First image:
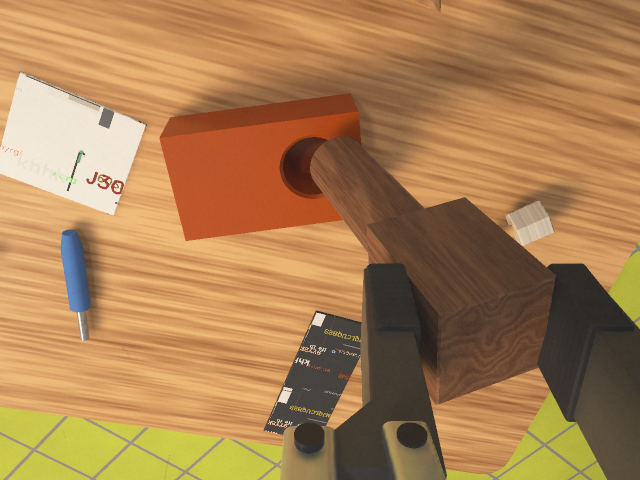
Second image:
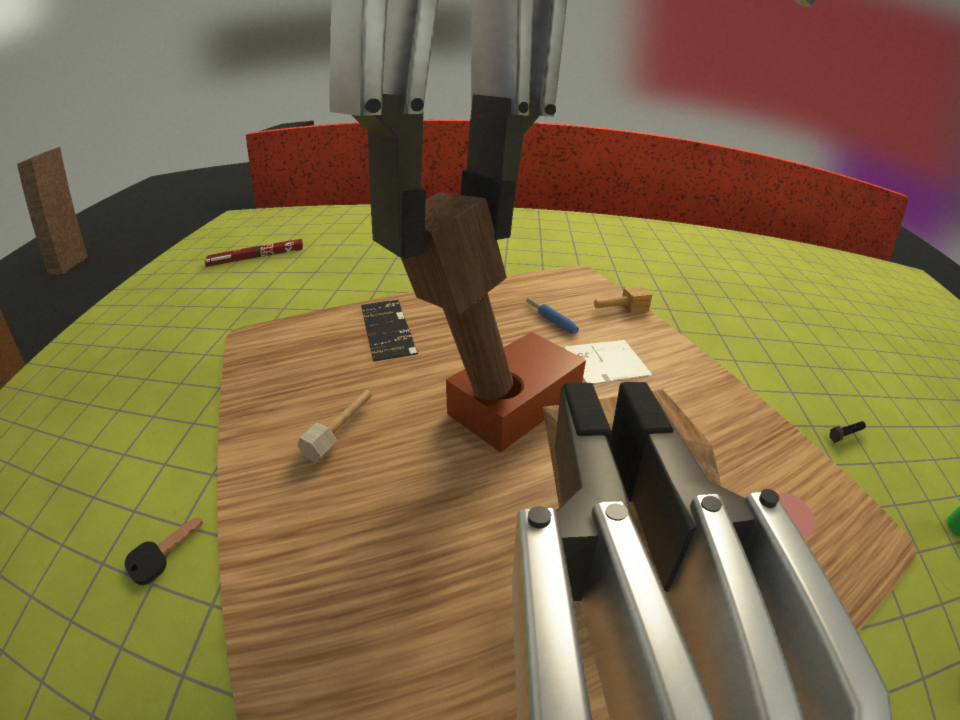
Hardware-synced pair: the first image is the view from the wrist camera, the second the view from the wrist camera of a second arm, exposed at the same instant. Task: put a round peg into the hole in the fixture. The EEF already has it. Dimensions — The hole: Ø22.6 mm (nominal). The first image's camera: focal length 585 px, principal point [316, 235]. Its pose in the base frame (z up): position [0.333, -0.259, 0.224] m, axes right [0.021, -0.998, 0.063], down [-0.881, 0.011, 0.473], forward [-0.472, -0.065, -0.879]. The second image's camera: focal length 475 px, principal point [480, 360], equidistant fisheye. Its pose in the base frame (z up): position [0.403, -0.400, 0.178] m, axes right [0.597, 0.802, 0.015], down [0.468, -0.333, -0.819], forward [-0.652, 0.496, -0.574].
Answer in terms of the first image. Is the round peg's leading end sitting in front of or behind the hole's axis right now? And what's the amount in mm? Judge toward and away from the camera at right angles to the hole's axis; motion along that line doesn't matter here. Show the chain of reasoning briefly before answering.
The first image: tip at [335, 161], hole at [313, 167]
The second image: tip at [493, 387], hole at [500, 384]
Let g be the gap along the axis, d the offset away from the first image's camera, and s the offset to the right in the first image
s ≈ 8.2 mm
In the first image it looks -0.9 mm out along the axis: 0.37 g + 0.93 d - 0.05 s = -0.9
In the second image it looks -1.8 mm out along the axis: 0.79 g + 0.37 d - 0.49 s = -1.8
Solving: g = 3.8 mm, d = -2.0 mm
=> 2.0 mm in front
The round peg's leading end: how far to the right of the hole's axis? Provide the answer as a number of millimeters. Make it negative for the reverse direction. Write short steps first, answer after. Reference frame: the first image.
Tip at [335, 161], hole at [313, 167]
Gap along the axis ≈ 3.8 mm
Pushed straight in, it lands at [334, 157]
Its miss has a component of 22.5 px to the right
Scale that way ≈ 2.75 px/mm
Offset = 22.5 / 2.75 = 8.2 mm
=> 8.2
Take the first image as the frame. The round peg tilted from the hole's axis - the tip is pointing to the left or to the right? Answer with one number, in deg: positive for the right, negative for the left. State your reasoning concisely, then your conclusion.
Tip at [335, 161]
50 mm back along its center line: [397, 232]
If it were straight, that would be at [352, 226]
The difference has a component of 44.4 px to the right
At about 3.51 px/mm, that's 44.4 / 3.51 = 12.6 mm
Its rear end leans asin(12.6 / 50) = 15° that way, so its tip points to the left
=> -15
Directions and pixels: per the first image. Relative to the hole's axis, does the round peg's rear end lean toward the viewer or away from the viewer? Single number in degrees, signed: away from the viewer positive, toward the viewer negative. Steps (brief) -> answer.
Tip at [335, 161]
50 mm back along its center line: [397, 232]
If it were straight, that would be at [352, 226]
The difference has a component of 19.1 px away from the viewer
At about 3.07 px/mm, that's 19.1 / 3.07 = 6.2 mm
Its rear end leans asin(6.2 / 50) = 7° that way, so its tip points toward the viewer
=> 7
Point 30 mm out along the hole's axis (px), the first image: [319, 202]
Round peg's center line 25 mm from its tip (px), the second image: [481, 351]
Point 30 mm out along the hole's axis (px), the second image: [502, 335]
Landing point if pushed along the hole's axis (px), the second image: [493, 393]
